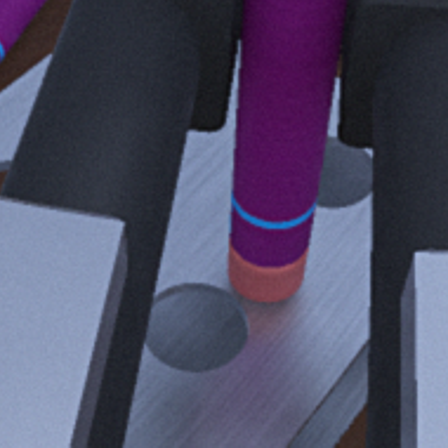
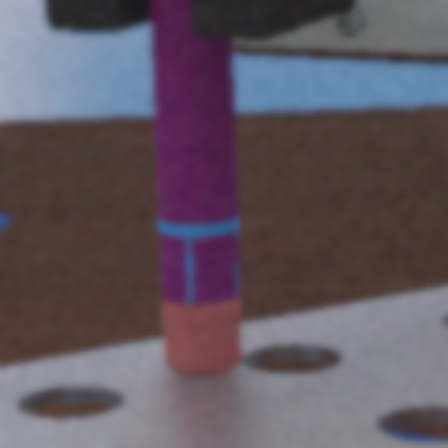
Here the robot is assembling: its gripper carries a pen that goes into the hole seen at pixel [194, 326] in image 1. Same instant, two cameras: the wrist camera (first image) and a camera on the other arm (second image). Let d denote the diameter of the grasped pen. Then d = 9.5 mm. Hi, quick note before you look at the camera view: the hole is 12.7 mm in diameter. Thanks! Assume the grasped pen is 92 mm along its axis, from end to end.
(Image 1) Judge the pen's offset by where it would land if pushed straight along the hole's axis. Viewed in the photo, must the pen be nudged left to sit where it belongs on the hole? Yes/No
Yes
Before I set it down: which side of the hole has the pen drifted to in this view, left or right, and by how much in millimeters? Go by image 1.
Right, 8.0 millimeters
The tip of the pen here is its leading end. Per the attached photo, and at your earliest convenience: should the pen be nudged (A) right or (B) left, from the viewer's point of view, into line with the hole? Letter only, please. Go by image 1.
B
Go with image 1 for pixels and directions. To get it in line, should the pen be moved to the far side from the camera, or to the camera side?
To the camera side, 8.2 mm.
